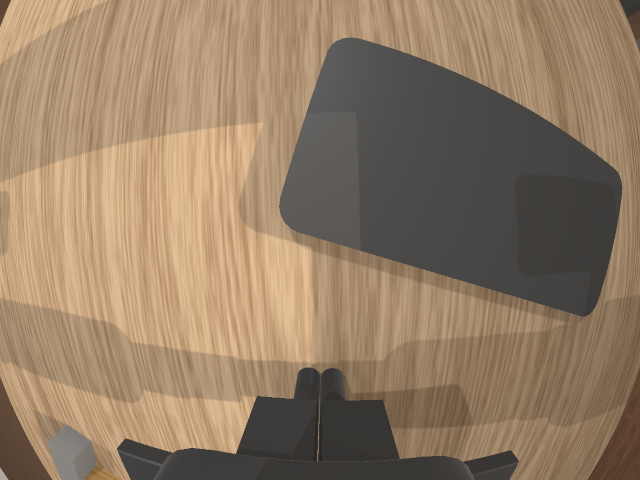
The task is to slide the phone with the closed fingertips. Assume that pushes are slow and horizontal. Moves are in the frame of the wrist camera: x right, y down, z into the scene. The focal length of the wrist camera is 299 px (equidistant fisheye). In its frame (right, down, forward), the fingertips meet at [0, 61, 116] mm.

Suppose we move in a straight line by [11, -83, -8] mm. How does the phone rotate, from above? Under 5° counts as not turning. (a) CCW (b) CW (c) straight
b
